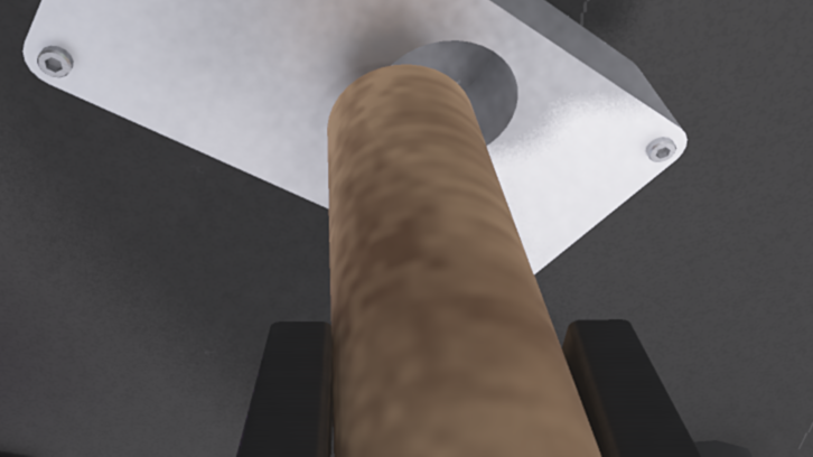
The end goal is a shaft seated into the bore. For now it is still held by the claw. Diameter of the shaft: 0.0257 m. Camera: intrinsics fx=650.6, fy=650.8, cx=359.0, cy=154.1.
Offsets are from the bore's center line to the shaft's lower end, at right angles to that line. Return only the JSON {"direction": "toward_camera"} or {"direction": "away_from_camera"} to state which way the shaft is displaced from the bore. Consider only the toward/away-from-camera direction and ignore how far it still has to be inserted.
{"direction": "toward_camera"}

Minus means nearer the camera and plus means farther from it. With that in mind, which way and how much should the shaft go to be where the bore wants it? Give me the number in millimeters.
+3.5 mm

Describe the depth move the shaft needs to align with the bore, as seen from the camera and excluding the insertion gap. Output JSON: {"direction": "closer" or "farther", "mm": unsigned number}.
{"direction": "farther", "mm": 3.5}

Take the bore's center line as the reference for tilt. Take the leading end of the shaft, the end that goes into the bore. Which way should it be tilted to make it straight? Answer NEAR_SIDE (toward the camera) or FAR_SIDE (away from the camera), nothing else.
NEAR_SIDE

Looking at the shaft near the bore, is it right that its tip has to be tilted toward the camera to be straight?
Yes

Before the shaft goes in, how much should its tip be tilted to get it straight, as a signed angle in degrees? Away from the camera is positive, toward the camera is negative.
-4°

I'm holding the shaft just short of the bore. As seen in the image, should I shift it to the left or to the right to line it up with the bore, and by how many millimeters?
To the right, 8.7 mm

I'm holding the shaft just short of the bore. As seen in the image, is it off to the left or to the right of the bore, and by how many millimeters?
To the left, 8.7 mm

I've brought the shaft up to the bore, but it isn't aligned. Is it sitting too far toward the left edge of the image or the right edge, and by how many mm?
The left edge, 8.7 mm
